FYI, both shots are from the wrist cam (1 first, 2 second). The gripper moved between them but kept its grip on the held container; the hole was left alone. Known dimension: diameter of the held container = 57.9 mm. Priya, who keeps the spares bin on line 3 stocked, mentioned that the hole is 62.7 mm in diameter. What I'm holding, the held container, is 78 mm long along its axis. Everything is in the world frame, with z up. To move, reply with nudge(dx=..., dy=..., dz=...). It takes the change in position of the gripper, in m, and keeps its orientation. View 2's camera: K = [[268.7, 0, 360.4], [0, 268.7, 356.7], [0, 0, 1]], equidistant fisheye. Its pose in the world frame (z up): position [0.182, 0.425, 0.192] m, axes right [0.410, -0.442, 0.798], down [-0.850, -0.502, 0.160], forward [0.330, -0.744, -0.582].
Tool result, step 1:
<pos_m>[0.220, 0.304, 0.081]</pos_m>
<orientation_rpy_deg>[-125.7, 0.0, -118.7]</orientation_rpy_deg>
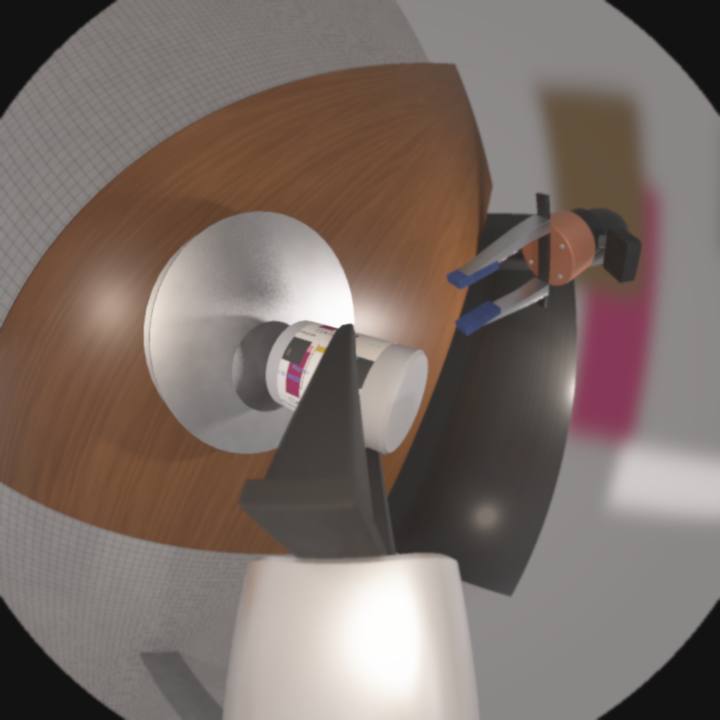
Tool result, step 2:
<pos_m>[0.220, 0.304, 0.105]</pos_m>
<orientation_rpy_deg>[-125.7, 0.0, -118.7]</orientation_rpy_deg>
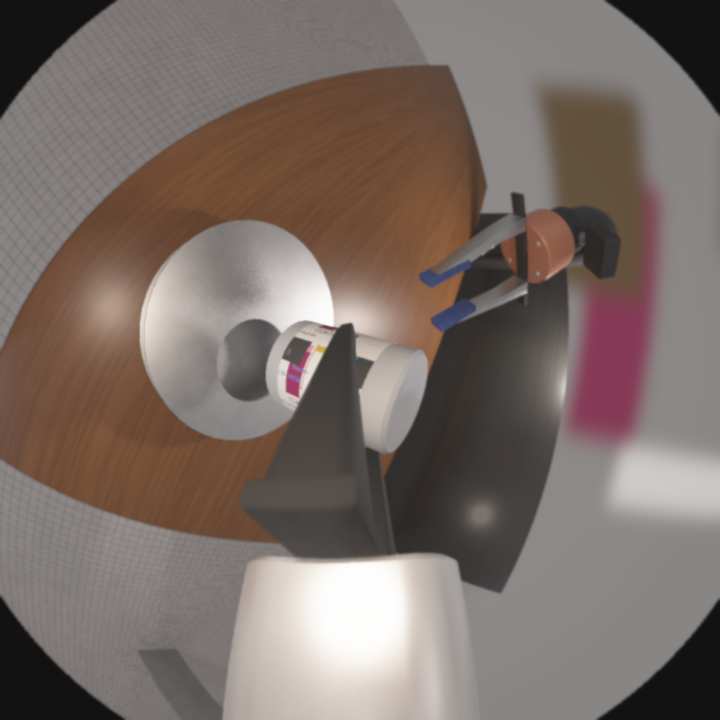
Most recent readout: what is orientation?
[-125.7, 0.0, -118.7]
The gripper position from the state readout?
[0.220, 0.304, 0.105]
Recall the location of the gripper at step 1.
[0.220, 0.304, 0.081]
